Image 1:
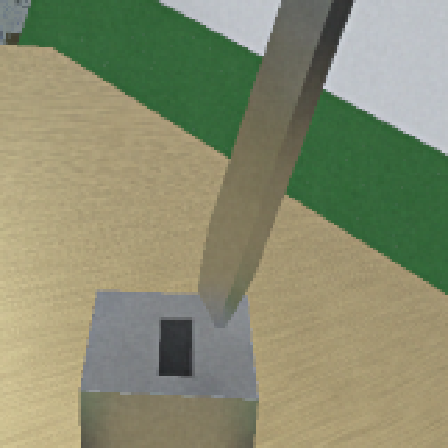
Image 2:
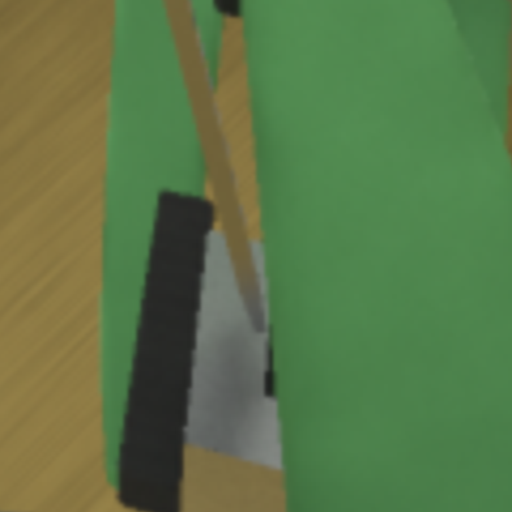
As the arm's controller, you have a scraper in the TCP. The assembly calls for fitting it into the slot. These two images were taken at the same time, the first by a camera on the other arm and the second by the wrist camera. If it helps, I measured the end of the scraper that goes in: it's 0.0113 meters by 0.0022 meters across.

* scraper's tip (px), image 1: (210, 308)
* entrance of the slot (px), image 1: (175, 345)
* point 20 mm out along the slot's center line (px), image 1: (181, 198)
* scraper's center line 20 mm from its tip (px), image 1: (262, 157)
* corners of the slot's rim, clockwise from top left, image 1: (160, 317), (192, 319), (193, 376), (157, 375)
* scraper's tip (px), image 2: (253, 294)
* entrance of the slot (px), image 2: (287, 339)
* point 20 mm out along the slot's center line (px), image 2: (301, 210)
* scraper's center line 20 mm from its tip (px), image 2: (217, 155)
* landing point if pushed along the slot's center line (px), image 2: (249, 329)
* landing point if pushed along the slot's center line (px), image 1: (208, 347)
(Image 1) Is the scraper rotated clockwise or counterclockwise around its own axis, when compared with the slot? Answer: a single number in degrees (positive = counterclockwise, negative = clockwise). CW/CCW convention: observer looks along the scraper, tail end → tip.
16
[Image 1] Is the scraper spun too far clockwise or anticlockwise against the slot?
anticlockwise
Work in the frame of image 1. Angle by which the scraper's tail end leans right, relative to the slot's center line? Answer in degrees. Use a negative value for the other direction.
14
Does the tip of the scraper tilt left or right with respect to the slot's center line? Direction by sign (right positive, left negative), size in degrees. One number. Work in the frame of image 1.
-14
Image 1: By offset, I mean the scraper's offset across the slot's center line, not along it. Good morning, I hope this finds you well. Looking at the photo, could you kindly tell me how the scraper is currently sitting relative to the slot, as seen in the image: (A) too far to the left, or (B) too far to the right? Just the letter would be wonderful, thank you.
B
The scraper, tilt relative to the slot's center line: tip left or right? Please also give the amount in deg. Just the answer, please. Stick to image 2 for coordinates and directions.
14 degrees right
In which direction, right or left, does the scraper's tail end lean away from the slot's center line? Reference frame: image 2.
left
